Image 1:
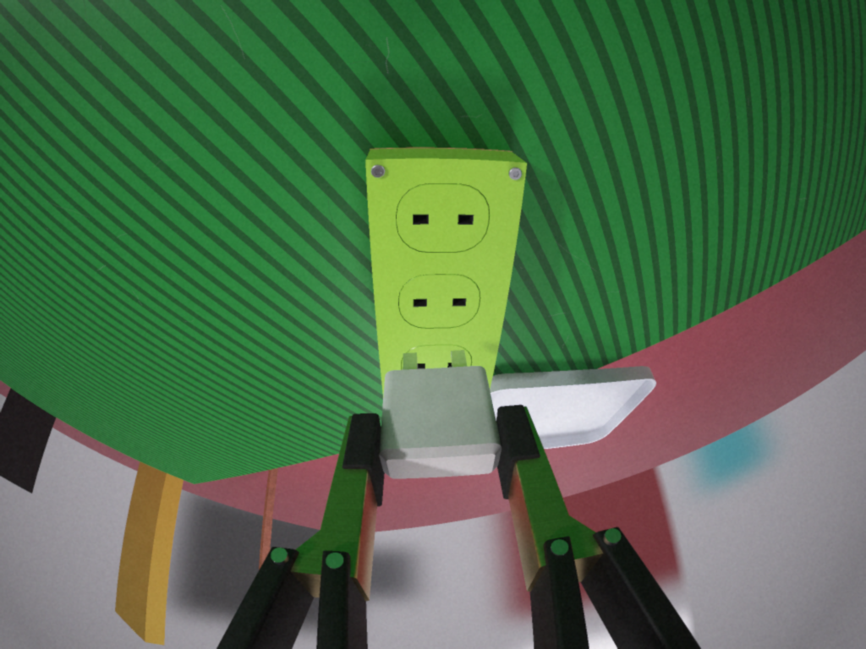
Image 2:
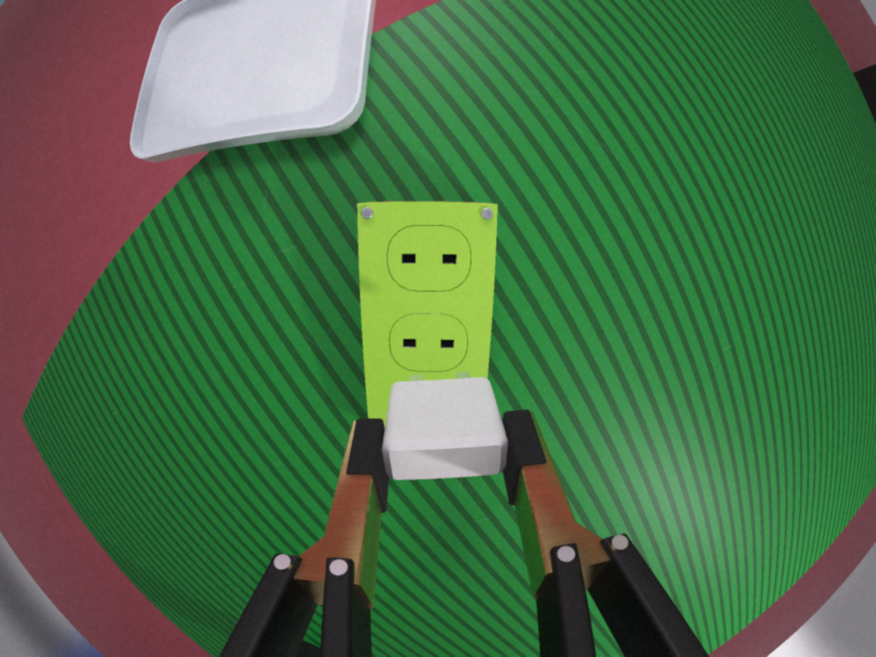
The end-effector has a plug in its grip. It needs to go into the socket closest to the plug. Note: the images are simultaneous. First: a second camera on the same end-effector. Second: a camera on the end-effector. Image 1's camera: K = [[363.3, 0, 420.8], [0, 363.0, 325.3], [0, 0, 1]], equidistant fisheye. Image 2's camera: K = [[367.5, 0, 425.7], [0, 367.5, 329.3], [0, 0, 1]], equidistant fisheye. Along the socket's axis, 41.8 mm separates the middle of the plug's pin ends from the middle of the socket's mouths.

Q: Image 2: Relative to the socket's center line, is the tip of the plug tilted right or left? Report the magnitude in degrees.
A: 1.7 degrees left
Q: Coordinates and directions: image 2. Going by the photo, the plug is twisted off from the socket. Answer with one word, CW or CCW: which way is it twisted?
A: CCW
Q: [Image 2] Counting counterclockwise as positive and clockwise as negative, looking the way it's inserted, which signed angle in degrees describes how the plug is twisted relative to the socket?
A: 3.6°
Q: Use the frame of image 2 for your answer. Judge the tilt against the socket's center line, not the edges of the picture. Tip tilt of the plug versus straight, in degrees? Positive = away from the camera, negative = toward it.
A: -1.6°
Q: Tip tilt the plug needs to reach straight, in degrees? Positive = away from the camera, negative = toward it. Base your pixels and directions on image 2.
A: +1.6°
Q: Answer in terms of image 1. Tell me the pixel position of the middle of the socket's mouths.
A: (439, 302)
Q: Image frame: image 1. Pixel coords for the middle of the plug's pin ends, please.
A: (433, 354)
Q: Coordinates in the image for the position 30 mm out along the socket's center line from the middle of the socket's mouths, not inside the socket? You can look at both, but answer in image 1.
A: (445, 337)
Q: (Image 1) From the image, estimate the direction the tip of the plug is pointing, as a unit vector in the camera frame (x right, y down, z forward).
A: [-0.02, -0.60, 0.80]
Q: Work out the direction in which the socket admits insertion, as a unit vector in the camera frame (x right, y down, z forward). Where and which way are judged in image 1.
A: [-0.05, -0.62, 0.78]
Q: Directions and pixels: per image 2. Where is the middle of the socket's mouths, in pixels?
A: (428, 343)
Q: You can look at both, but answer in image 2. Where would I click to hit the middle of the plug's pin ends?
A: (439, 376)
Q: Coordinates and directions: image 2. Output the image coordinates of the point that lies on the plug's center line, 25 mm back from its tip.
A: (441, 405)
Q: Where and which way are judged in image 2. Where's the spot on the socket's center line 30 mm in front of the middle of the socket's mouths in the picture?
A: (427, 366)
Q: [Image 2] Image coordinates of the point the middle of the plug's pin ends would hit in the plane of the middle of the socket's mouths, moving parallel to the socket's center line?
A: (439, 343)
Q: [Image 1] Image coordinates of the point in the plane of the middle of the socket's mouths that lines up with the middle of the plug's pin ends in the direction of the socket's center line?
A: (428, 302)
